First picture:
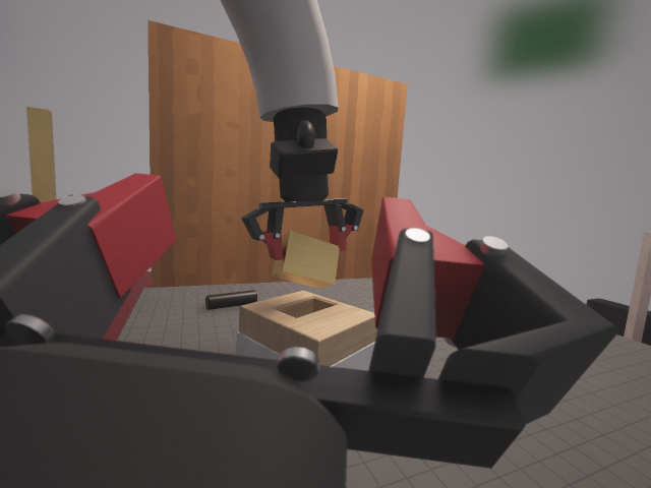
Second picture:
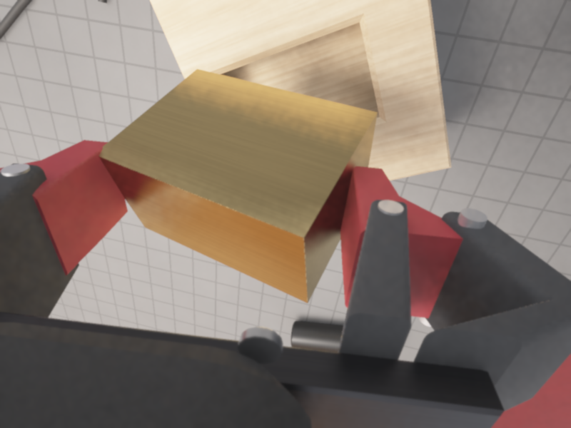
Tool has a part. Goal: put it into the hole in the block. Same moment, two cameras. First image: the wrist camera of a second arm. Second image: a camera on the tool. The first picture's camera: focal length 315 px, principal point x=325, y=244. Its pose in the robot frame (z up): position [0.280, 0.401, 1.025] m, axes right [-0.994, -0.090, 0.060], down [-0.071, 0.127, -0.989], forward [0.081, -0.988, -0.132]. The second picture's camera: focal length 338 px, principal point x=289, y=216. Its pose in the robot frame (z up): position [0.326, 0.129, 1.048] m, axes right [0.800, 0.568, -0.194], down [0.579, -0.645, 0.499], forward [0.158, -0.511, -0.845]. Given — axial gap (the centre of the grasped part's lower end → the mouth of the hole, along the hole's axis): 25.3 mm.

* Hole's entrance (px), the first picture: x=306, y=305
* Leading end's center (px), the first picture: x=303, y=280
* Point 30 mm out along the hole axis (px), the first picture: x=307, y=277
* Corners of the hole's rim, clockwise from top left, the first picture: x=273, y=307, x=314, y=296, x=336, y=303, x=296, y=317
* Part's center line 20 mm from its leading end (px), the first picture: x=306, y=262
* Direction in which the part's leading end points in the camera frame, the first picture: [-0.13, 0.93, -0.34]
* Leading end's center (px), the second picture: x=282, y=132
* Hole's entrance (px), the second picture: x=291, y=98
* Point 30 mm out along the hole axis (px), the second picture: x=272, y=119
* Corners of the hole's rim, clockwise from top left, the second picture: x=206, y=79, x=359, y=22, x=379, y=118, x=238, y=157
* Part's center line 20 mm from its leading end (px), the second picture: x=249, y=174
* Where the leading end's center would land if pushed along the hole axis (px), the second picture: x=296, y=113
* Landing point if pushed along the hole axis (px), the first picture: x=301, y=304
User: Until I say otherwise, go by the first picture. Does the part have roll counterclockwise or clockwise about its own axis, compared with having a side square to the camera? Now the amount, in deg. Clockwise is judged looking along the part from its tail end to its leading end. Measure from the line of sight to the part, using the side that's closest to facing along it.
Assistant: 23.0° counterclockwise
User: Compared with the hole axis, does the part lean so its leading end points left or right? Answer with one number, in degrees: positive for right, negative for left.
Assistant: -5.8
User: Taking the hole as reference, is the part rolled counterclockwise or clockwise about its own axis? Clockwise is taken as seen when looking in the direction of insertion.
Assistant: Clockwise
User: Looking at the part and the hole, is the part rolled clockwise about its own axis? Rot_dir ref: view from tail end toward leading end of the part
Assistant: Yes
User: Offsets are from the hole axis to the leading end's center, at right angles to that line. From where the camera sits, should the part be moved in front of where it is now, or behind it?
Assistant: in front
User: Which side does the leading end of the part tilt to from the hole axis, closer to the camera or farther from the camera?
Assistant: Closer
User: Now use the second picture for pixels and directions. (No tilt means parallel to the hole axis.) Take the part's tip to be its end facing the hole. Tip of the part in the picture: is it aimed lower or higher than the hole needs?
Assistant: higher
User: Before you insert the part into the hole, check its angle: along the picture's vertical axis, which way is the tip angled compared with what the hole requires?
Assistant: Up
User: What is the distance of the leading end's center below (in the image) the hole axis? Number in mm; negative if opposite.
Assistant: 5.4
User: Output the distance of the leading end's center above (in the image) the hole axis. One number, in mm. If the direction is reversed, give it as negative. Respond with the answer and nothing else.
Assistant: -5.4
